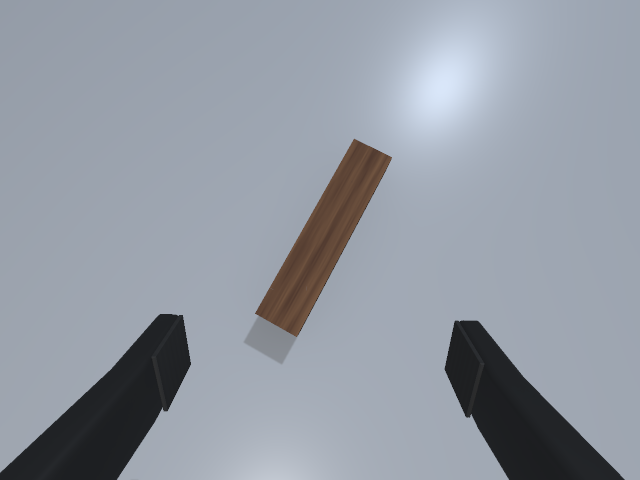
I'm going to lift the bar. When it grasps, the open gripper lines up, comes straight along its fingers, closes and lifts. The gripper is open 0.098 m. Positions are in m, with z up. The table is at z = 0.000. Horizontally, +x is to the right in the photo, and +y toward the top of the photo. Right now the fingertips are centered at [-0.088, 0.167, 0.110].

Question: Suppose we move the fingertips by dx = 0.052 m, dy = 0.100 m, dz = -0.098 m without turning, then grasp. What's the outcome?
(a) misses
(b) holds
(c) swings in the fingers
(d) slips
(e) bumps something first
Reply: e
